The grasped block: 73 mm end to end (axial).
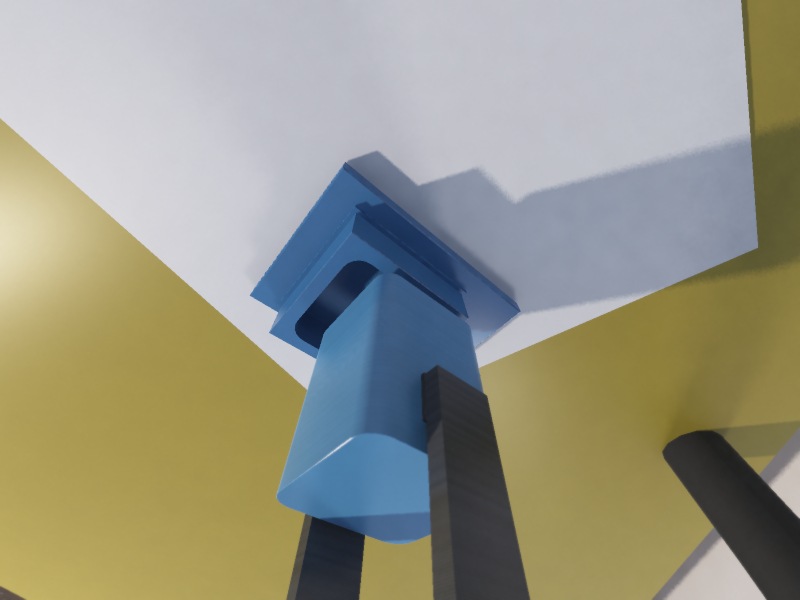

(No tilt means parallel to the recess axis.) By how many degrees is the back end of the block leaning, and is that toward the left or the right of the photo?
2°, toward the left.
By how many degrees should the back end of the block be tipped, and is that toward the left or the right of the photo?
2°, toward the right.
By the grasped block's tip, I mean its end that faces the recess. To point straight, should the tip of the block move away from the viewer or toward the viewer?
away
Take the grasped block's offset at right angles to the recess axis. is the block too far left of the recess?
no
